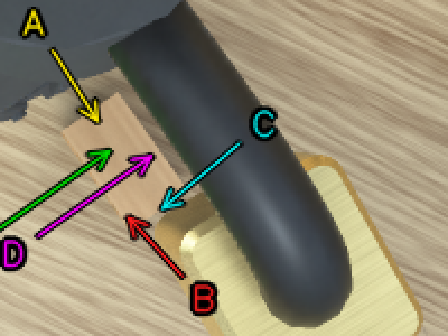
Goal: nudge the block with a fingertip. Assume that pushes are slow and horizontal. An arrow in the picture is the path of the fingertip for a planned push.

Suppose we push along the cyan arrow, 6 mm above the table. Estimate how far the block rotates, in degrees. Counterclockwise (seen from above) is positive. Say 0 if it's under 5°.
-44
